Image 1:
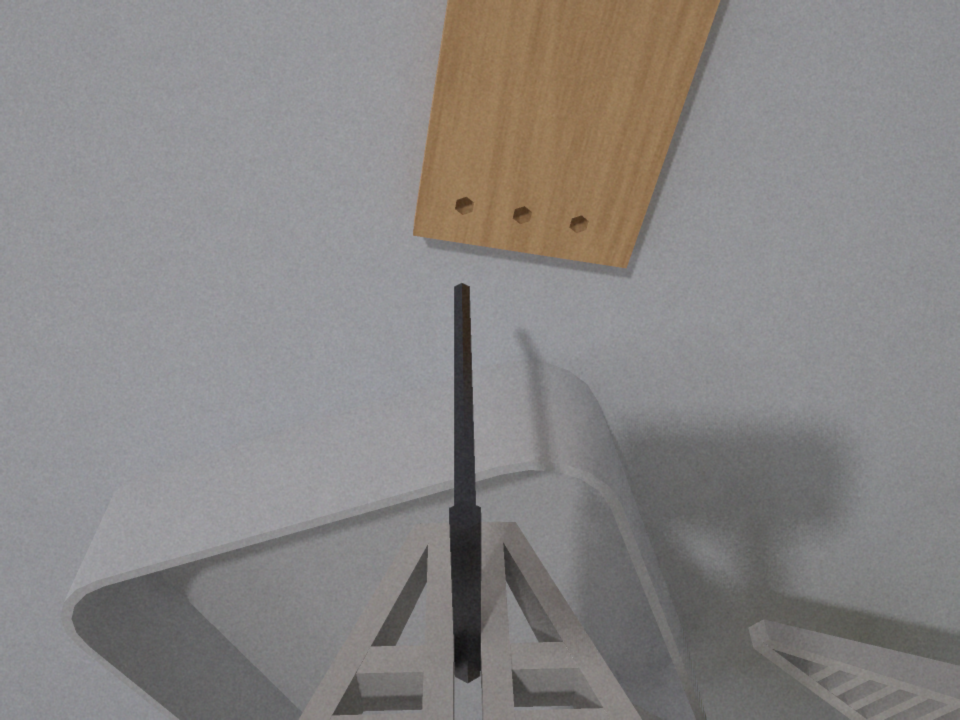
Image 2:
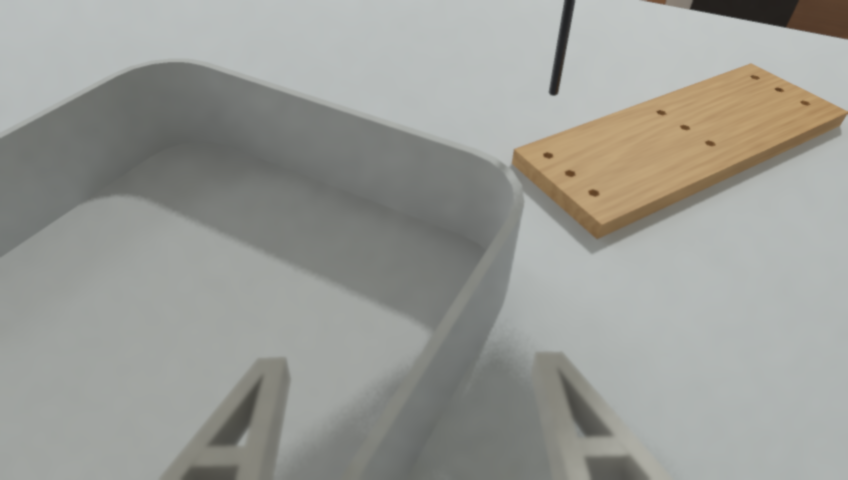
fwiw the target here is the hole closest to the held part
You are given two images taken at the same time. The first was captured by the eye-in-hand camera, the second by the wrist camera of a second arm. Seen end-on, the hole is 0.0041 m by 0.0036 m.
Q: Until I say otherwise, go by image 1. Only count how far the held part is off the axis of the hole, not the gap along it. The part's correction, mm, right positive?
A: 0.8 mm
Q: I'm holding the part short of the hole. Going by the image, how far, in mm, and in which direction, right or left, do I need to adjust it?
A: 0.8 mm, right
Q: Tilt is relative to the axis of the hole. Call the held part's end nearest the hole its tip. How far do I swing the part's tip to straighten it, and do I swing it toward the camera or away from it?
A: 2°, away from the camera
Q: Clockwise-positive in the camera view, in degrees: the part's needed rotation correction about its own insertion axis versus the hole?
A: 11°
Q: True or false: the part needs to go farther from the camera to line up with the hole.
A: False
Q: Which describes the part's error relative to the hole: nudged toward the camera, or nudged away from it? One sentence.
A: It's nudged away from the camera.
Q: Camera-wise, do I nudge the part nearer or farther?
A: nearer
